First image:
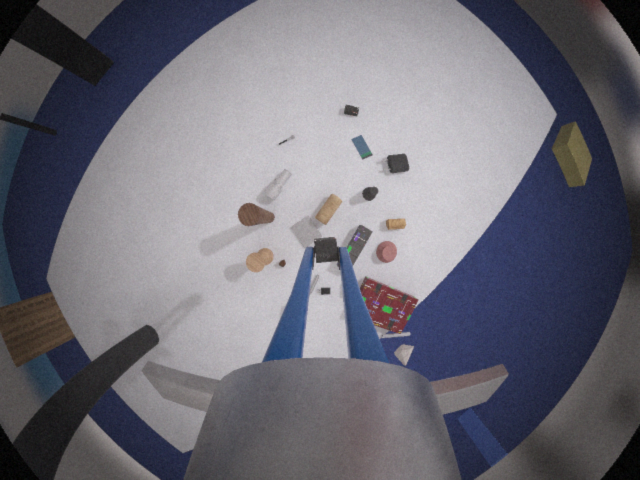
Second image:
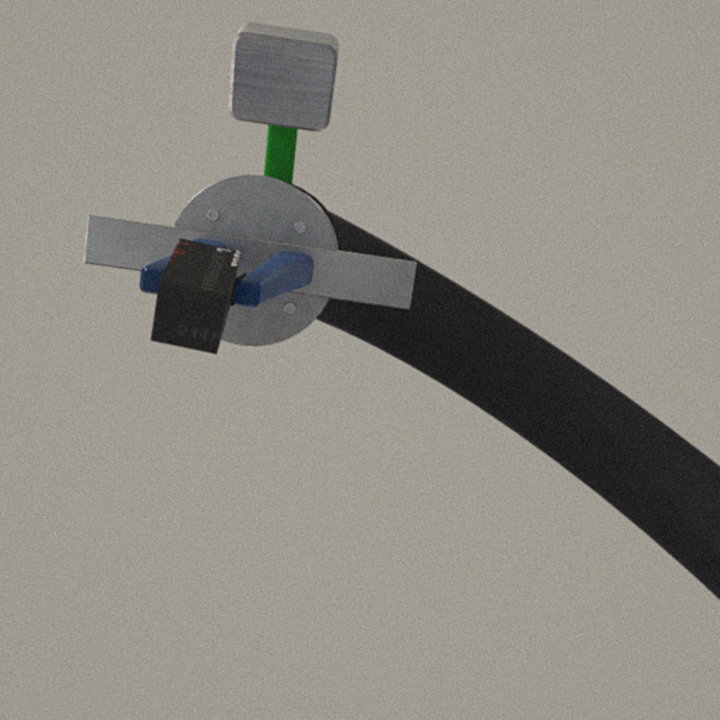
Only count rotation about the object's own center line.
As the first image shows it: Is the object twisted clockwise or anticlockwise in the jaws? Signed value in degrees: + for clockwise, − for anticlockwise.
-6
